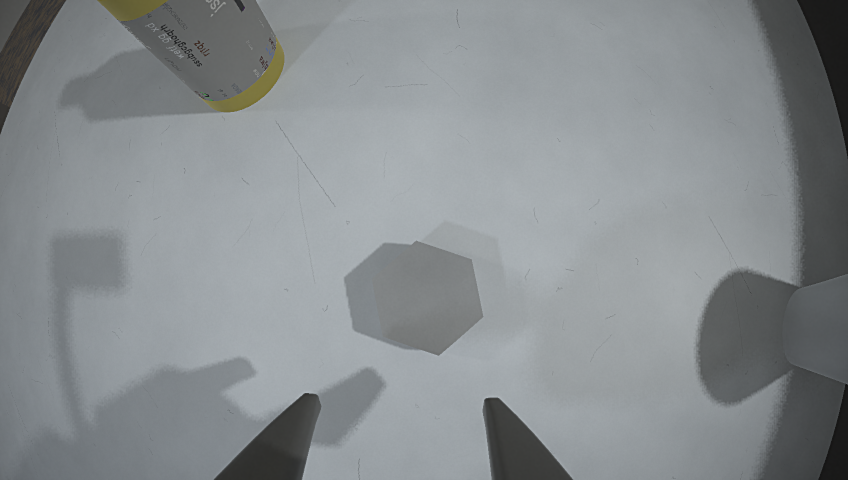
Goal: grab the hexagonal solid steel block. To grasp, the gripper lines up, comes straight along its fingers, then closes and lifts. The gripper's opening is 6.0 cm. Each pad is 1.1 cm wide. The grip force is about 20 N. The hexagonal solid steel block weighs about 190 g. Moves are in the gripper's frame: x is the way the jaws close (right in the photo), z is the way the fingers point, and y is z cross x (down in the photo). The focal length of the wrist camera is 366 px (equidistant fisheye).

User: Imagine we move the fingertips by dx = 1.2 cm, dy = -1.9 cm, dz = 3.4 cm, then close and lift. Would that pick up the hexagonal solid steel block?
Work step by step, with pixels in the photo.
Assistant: Open fingertips: (358, 309) and (506, 309)
Their height above the table: 2.6 cm
Way in: clear.
Between the pads: nothing. They close 1.1 cm short of it.
Answer: No.
